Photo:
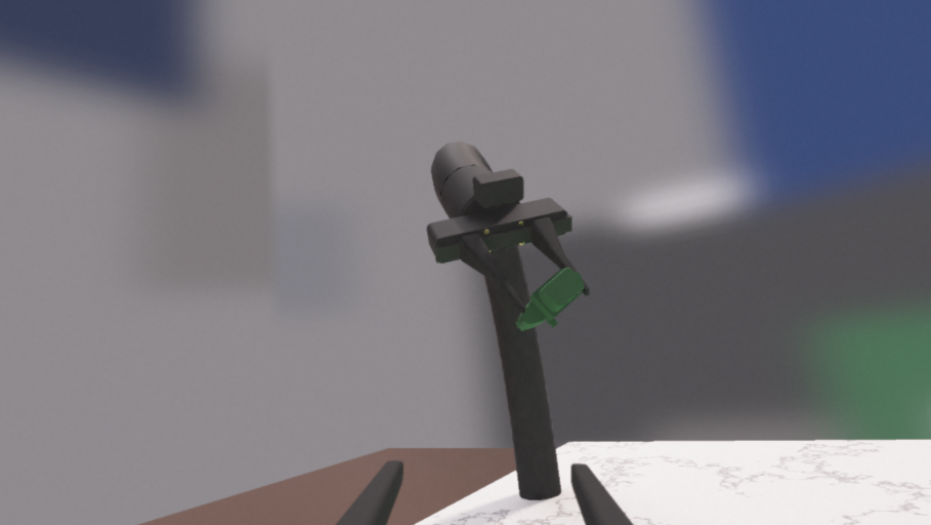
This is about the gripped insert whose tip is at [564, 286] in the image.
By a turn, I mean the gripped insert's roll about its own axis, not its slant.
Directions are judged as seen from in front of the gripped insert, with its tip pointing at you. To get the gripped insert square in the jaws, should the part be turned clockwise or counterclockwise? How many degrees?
24 deg clockwise
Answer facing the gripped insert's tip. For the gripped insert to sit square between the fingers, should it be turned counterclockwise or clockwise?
Clockwise
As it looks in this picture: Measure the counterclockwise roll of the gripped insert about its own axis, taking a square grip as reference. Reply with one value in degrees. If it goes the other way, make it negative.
24
